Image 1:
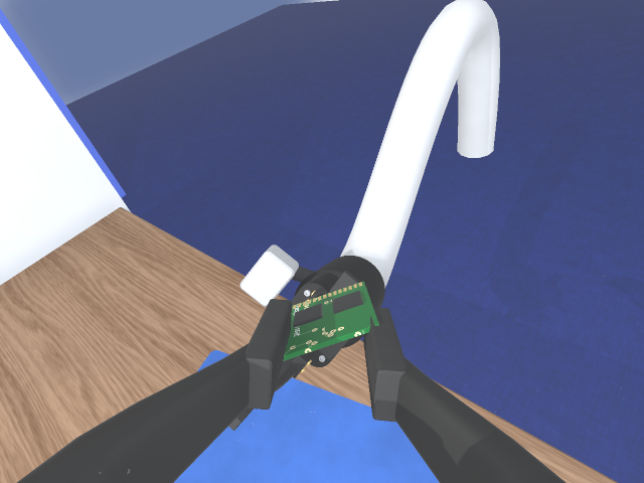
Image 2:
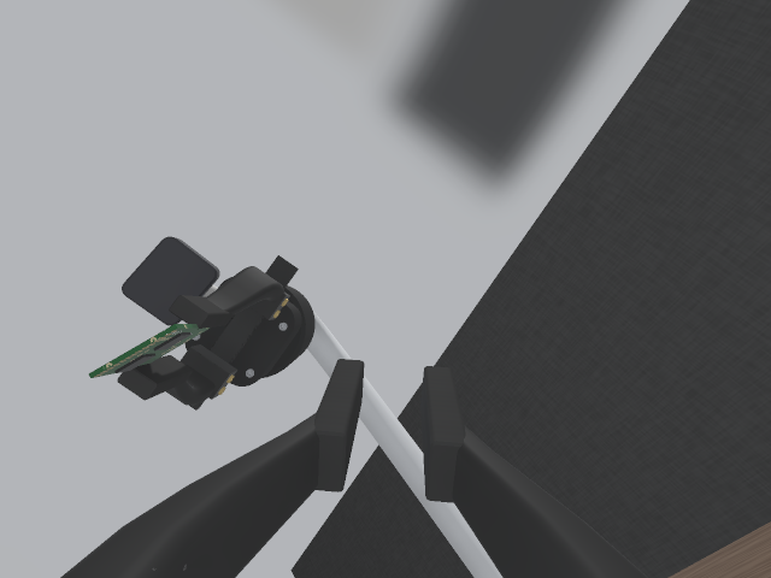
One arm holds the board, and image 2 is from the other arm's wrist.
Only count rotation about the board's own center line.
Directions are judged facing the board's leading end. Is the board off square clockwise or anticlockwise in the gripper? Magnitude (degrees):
clockwise, 24°
